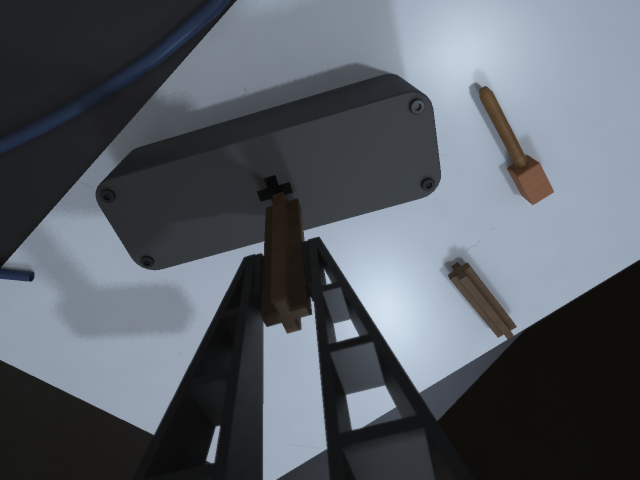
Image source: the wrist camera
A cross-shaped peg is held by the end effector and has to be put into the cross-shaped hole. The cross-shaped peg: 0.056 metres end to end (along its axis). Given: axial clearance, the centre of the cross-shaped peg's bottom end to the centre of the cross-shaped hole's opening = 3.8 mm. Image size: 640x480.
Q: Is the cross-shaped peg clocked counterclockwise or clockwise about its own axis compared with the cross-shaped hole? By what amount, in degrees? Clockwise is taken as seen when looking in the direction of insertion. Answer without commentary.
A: counterclockwise, 1°
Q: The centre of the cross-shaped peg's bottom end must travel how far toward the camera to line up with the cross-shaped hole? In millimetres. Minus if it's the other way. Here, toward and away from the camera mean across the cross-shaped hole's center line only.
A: 3.8
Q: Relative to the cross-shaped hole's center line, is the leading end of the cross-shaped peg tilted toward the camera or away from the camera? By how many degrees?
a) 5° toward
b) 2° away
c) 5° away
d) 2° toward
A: d
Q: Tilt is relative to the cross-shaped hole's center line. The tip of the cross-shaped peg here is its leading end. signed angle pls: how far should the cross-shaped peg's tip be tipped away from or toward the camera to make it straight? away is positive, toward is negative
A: +2°
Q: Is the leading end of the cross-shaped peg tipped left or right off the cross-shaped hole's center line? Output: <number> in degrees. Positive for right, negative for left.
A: -1
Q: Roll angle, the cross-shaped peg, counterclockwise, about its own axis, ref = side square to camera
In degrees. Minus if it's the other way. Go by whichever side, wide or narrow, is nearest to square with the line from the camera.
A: 17
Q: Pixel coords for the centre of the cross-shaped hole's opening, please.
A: (274, 192)
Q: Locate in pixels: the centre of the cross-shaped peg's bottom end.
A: (283, 206)
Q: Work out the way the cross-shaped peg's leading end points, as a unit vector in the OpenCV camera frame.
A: [-0.09, -0.55, 0.83]
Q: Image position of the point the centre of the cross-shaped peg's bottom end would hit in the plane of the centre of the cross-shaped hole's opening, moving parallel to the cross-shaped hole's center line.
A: (283, 201)
